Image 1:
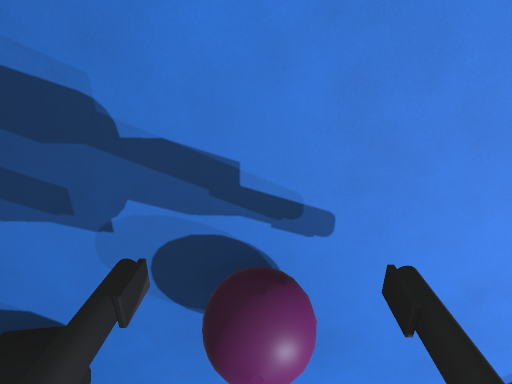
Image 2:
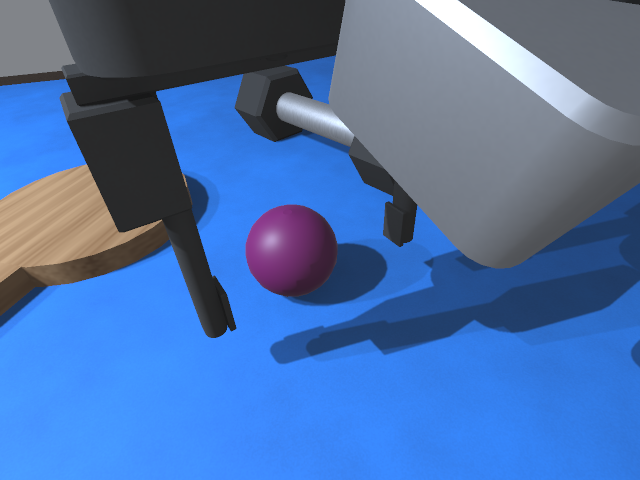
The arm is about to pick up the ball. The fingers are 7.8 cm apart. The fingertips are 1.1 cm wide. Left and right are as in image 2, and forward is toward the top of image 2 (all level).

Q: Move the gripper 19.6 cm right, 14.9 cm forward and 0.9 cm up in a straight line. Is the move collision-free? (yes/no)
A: no
